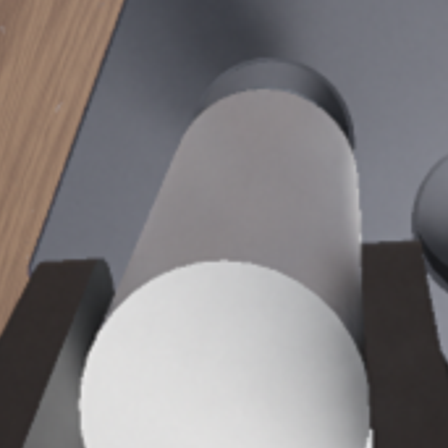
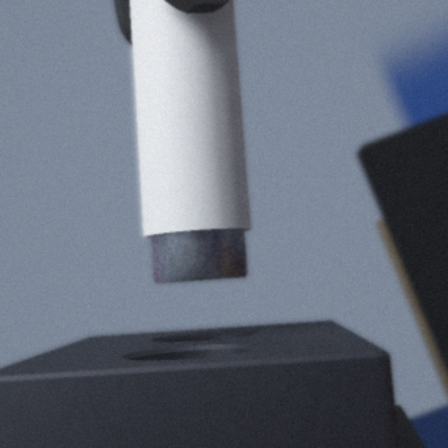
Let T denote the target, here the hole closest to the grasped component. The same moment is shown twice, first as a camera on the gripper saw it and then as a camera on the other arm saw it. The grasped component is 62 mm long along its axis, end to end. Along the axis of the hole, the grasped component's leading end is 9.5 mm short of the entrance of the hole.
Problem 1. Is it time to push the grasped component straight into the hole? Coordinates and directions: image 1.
Yes. It's lined up and straight, so guide it straight in.
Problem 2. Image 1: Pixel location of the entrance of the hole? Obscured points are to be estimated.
(271, 140)
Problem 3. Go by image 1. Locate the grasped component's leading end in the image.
(268, 162)
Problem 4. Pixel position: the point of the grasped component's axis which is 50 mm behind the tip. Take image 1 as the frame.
(237, 338)
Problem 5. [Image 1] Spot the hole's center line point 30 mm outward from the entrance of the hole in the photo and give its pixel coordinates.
(258, 219)
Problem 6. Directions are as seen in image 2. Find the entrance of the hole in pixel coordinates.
(204, 336)
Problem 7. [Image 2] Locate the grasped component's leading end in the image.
(200, 280)
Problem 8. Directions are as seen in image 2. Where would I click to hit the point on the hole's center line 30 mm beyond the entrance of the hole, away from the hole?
(193, 165)
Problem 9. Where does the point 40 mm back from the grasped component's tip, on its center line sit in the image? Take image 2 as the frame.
(186, 60)
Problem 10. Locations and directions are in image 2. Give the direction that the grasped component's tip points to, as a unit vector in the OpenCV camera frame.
[0.07, 0.99, -0.15]
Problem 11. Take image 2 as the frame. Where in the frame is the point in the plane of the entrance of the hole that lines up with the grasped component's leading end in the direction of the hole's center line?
(204, 336)
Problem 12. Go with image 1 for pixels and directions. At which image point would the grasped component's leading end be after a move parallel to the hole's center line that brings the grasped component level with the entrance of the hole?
(271, 140)
